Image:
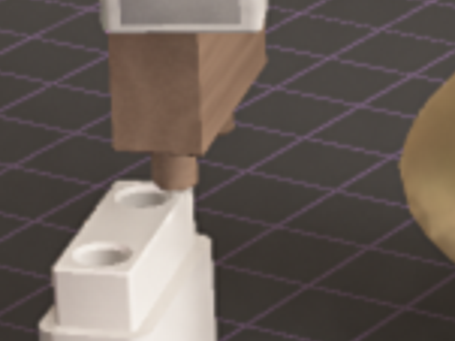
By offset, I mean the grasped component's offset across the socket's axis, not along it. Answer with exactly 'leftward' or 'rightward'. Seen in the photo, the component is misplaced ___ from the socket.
rightward

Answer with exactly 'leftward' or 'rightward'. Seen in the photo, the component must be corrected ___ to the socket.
leftward

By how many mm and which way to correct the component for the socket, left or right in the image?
9.3 mm left

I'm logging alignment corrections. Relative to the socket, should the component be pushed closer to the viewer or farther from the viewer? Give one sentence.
It should be pushed closer to the viewer.
